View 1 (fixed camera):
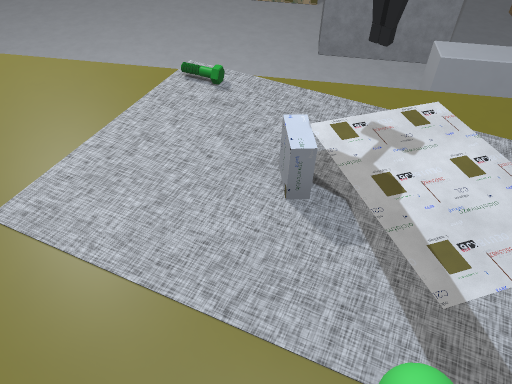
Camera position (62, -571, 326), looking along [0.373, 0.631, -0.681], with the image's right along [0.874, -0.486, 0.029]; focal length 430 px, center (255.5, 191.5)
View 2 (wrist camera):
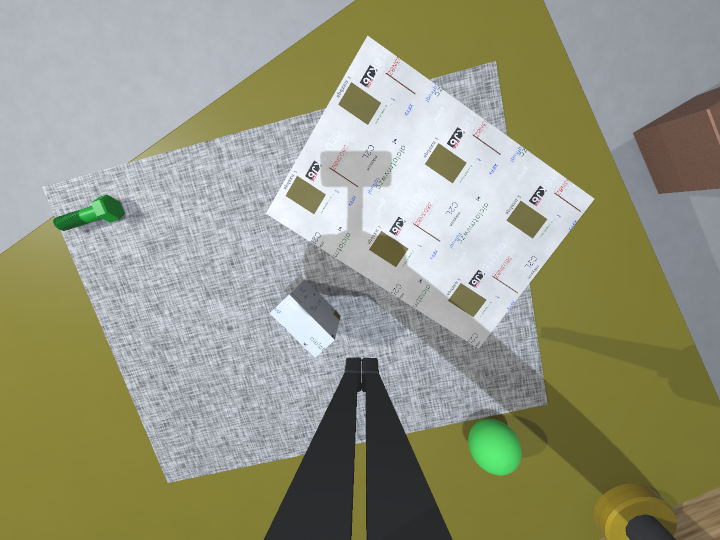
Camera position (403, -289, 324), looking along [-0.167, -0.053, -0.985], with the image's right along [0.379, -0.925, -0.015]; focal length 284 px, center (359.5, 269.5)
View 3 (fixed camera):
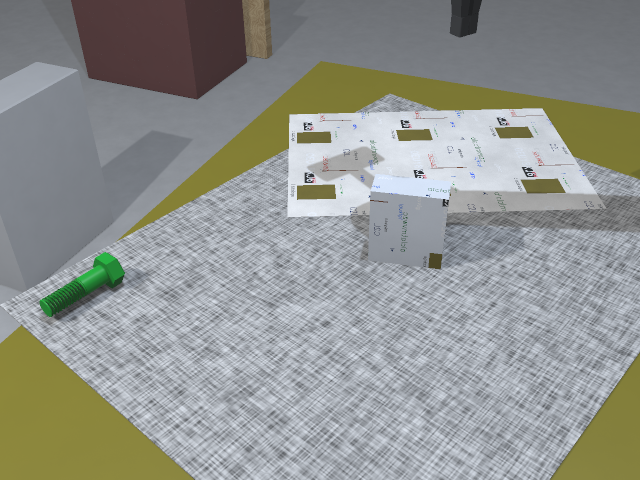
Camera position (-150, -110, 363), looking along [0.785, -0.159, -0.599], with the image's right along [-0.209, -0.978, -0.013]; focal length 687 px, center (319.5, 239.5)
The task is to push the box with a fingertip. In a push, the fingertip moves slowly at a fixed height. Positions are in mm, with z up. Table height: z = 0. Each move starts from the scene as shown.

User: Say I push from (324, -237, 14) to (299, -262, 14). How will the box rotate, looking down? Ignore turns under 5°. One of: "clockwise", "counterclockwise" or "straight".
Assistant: straight

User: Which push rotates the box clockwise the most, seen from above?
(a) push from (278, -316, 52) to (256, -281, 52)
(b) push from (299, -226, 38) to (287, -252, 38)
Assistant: (a)
